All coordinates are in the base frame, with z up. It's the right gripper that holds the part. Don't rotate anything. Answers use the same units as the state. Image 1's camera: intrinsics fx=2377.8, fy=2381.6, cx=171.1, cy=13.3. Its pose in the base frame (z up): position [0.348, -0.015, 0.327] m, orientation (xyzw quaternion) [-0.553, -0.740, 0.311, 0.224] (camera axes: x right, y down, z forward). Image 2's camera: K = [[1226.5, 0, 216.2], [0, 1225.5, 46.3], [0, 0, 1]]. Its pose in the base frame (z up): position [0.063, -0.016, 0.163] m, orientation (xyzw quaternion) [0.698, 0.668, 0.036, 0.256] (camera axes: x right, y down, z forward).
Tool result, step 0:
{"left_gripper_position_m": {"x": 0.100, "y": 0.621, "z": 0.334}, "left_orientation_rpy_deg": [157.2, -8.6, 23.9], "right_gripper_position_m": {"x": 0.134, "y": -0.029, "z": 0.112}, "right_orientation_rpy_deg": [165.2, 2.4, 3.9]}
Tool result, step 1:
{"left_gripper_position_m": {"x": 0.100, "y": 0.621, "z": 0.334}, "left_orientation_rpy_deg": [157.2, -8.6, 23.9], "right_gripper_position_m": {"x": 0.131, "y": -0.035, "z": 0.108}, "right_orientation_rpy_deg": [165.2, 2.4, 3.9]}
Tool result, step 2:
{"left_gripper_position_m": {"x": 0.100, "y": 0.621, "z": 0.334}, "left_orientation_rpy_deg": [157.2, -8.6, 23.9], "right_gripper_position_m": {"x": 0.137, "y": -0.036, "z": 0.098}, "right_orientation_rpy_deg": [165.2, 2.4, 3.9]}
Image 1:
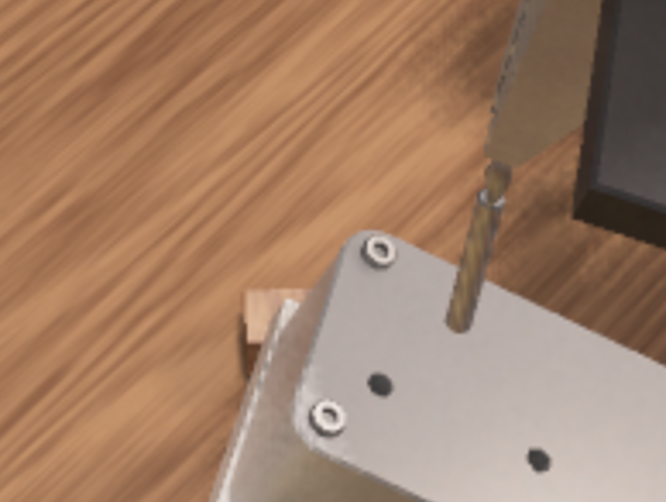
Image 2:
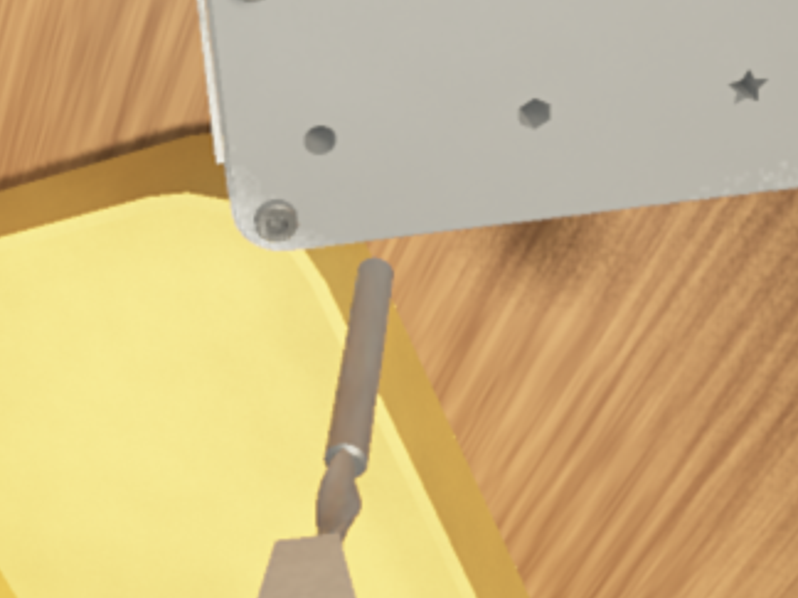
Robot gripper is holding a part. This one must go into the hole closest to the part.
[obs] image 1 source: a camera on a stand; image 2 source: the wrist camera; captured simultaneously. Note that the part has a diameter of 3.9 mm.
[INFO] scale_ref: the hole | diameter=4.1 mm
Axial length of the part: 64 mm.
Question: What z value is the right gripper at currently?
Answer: 0.098
